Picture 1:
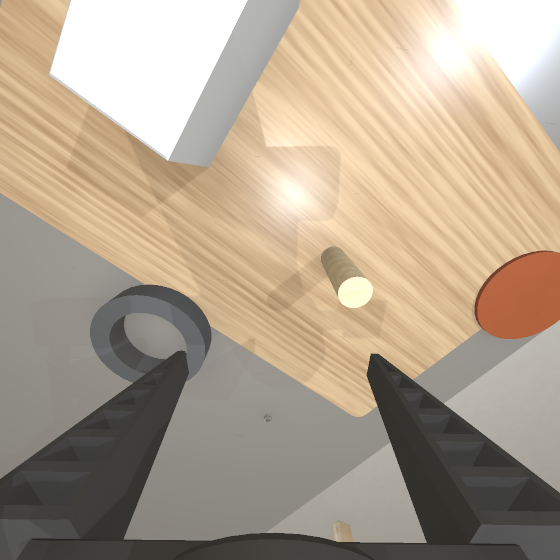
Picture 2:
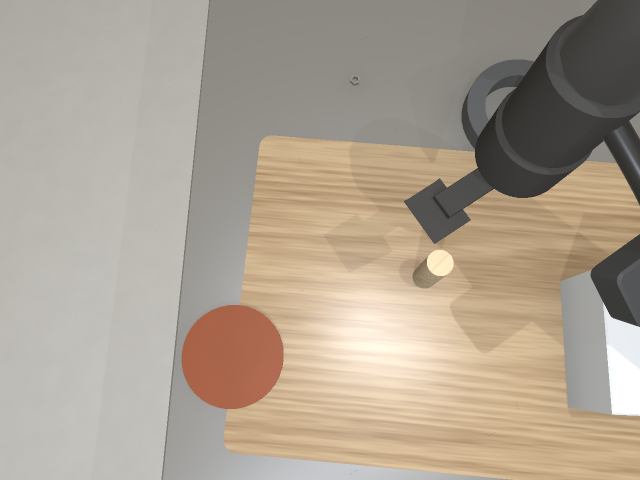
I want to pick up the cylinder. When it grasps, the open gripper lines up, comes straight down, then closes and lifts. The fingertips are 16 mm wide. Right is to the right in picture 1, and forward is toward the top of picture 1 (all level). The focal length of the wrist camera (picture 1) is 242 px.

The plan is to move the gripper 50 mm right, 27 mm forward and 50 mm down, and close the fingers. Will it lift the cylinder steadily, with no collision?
Yes.

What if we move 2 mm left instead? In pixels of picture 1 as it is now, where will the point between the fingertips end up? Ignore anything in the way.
[274, 363]

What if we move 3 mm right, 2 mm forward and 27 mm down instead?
[283, 331]

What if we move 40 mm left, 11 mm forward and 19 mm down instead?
[212, 326]

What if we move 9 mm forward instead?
[277, 349]

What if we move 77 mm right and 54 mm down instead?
[379, 313]

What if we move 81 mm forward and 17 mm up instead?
[276, 220]

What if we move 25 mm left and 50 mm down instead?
[244, 316]
